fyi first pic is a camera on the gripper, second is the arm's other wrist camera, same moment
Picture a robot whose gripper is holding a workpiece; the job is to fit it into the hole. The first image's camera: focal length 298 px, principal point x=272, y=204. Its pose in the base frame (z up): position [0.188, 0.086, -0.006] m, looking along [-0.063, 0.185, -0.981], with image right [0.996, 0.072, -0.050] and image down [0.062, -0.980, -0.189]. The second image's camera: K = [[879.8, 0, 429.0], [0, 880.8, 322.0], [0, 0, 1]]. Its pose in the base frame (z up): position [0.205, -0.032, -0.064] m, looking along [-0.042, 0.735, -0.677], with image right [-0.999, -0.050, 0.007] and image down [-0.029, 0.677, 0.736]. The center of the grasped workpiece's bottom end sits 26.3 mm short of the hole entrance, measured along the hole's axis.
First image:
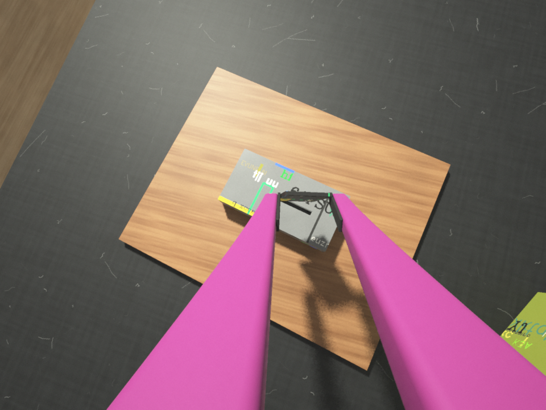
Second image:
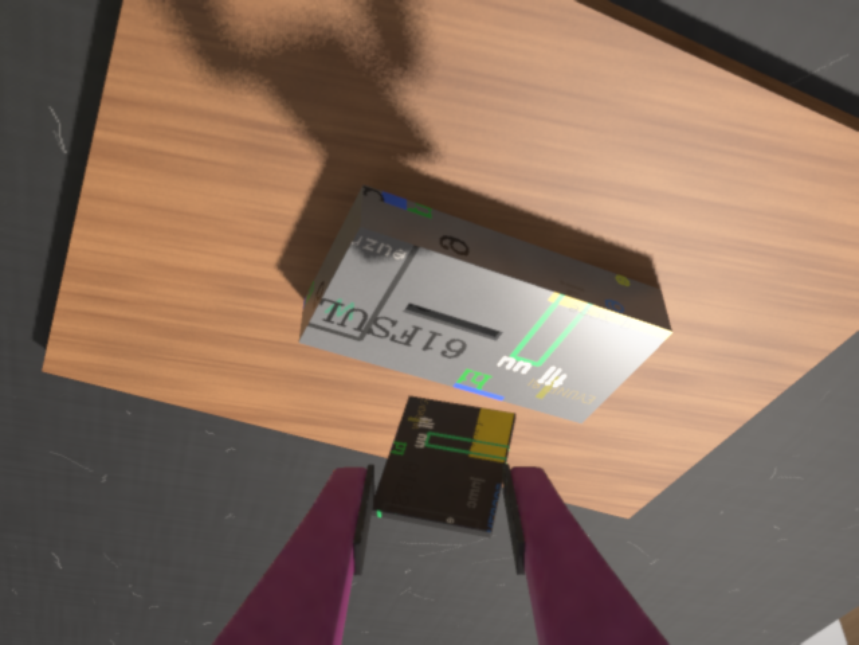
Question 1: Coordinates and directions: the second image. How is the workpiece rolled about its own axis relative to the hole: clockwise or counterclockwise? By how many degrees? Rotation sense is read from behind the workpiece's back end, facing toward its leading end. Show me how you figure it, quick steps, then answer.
Across its leading end, its midline runs from x=409, y=398 to x=516, y=415
Matched to the hole, that would run from x=414, y=382 to x=509, y=431
So it's rolled about 26° counterclockwise
Answer: counterclockwise, 26°

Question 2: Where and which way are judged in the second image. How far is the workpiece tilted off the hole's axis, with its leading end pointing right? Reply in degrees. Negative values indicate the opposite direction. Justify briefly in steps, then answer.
Leading end at x=462, y=406
30 mm back along its center line: x=432, y=515
If it were straight, that would be at x=467, y=529
The difference has a component of 34.4 px left
At about 5.11 px/mm, that's 34.4 / 5.11 = 6.7 mm
Its back end leans asin(6.7 / 30) = 13° that way, so its leading end points right
Answer: 13

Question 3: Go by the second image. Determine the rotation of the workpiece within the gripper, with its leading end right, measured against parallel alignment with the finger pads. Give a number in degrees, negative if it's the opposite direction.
13

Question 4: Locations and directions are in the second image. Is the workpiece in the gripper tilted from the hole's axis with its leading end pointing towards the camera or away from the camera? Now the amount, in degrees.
away, 7°

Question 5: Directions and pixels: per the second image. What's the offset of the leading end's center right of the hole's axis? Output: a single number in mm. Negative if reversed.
1.3

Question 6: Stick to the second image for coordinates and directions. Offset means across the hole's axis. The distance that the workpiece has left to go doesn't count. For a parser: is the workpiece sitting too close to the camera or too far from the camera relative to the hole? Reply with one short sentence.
It is too close to the camera.

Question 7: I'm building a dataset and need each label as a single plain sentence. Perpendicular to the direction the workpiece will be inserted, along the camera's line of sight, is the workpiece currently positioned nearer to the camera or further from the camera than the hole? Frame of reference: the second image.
It is positioned nearer to the camera.
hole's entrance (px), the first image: x=294, y=206
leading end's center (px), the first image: x=293, y=199
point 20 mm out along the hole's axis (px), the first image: x=295, y=200
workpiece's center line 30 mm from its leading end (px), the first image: x=308, y=194
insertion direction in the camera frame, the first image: [0.05, 0.19, 0.98]
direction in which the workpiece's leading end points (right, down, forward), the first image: [-0.18, 0.07, 0.98]
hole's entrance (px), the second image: x=453, y=322
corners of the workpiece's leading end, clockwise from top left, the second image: x=409, y=394, x=516, y=412, x=515, y=419, x=409, y=401
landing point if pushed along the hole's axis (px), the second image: x=458, y=319
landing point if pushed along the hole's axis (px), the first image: x=292, y=207

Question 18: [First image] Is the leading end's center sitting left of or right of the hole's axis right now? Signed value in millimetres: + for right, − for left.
-1.3

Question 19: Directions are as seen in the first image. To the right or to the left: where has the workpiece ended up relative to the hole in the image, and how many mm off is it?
To the left, 1.3 mm
